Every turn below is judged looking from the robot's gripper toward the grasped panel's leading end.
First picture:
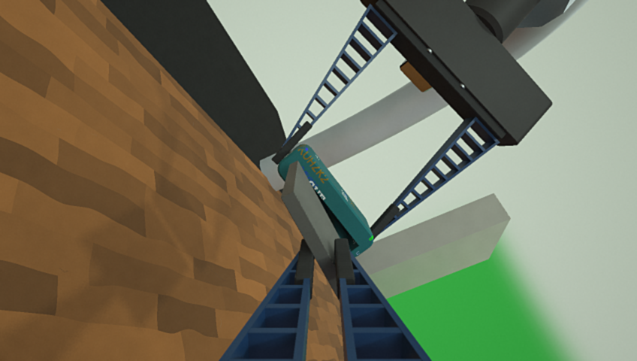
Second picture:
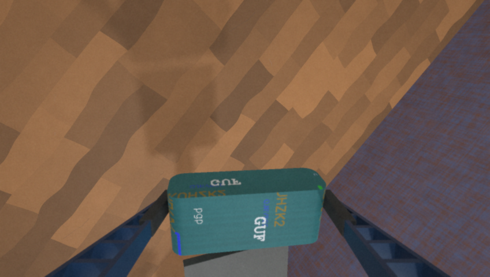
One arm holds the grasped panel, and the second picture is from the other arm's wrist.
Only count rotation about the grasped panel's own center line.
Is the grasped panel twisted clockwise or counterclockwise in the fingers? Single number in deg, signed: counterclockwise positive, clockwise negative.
27

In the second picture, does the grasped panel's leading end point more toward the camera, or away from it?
Toward
